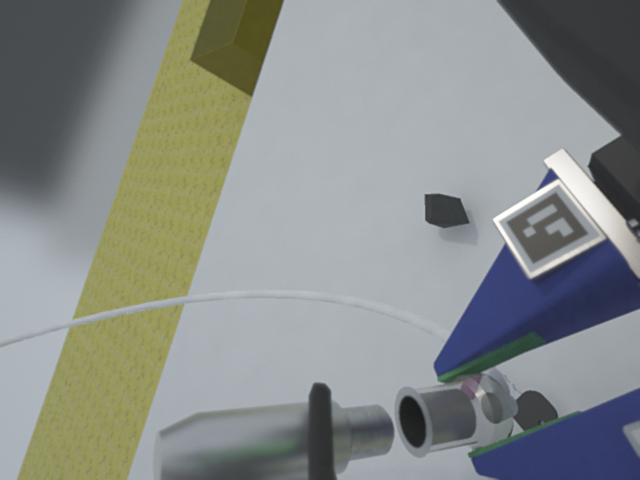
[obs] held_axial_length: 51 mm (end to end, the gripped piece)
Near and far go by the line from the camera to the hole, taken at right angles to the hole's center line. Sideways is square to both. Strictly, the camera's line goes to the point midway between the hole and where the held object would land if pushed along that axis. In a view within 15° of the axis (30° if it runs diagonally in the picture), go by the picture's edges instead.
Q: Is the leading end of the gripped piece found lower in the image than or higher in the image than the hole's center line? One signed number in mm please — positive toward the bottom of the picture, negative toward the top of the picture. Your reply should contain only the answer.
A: 0.5

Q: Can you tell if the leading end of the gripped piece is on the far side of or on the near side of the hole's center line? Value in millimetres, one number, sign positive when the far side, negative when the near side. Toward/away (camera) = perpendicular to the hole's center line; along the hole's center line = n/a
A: 2.5

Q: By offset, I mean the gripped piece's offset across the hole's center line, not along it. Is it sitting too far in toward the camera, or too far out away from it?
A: Too far out away from it

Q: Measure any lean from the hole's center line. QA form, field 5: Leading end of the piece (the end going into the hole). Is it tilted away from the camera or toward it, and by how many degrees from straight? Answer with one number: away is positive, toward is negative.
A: 7°

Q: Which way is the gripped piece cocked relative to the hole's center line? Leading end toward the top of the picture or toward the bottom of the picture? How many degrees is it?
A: down, 1 degree

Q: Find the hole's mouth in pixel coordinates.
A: (412, 421)

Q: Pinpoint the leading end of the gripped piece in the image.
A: (384, 428)

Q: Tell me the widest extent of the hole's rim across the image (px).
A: 54 px

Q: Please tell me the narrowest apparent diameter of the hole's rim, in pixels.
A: 26 px

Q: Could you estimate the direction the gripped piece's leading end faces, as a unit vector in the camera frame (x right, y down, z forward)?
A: [0.89, 0.08, 0.46]

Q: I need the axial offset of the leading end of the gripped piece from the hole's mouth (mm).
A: 6.2 mm

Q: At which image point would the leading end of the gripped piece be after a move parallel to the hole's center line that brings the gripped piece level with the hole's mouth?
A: (407, 424)

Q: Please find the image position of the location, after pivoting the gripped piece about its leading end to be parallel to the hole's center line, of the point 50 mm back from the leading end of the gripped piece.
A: (157, 466)
